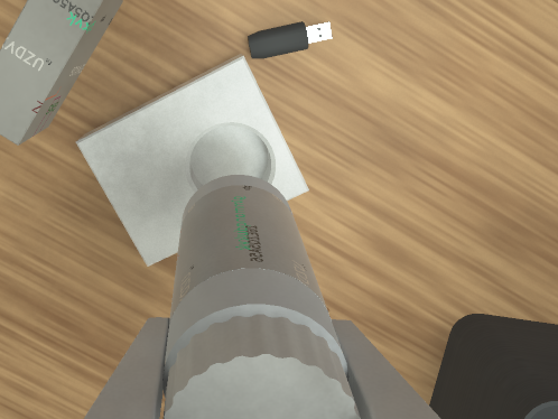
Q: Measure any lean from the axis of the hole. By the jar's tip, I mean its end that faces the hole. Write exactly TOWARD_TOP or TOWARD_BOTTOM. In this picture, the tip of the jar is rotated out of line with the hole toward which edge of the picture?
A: TOWARD_TOP
